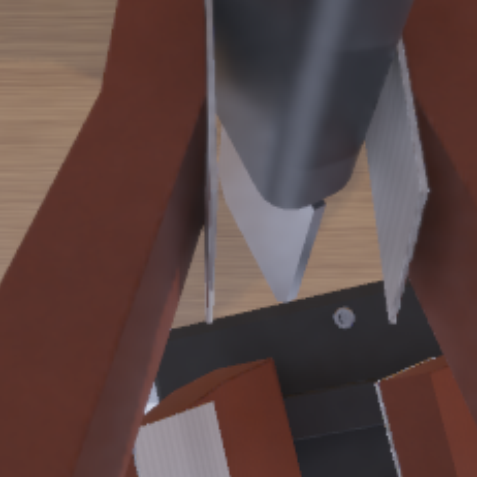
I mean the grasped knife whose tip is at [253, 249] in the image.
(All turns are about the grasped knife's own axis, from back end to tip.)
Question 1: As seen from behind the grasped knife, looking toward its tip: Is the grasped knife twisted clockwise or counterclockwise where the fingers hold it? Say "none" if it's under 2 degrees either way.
Counterclockwise
